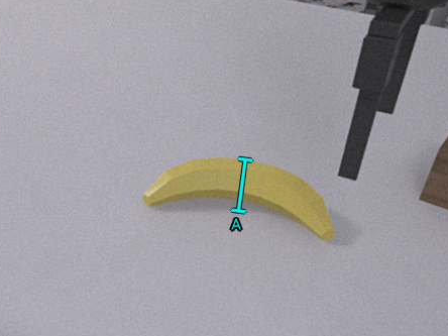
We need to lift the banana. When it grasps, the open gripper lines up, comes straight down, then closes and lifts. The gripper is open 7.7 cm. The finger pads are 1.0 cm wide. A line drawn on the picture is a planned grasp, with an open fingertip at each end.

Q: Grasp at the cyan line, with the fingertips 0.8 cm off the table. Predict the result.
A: It's held firmly, and lifts cleanly.
